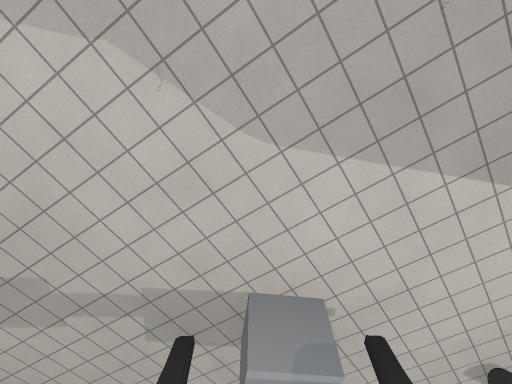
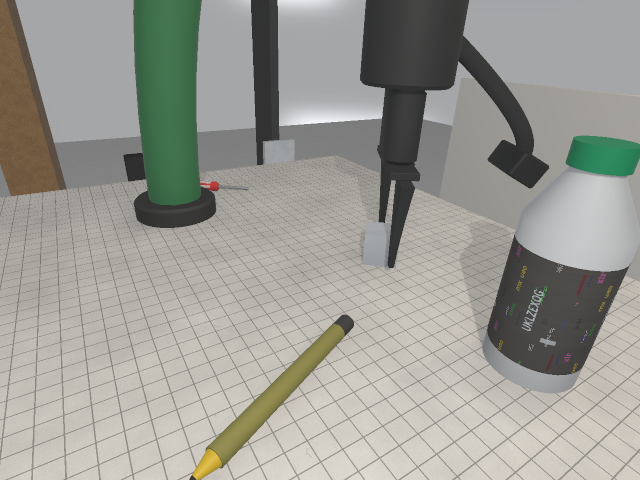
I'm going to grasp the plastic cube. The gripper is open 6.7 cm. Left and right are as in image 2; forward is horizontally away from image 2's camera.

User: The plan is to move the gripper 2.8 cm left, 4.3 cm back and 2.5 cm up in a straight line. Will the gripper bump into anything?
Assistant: Yes.
